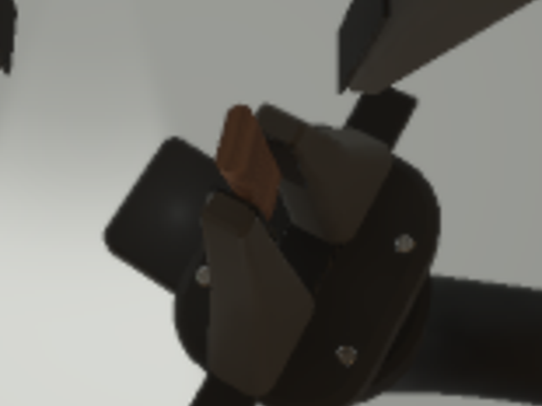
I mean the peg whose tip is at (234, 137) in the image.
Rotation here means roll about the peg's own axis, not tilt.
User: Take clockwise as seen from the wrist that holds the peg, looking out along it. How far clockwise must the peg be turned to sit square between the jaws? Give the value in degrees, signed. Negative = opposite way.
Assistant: -15
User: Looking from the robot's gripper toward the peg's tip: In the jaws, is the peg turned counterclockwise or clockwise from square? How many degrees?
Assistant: 15 degrees clockwise
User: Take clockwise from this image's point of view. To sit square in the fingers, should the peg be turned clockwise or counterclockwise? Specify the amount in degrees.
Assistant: 15 degrees clockwise
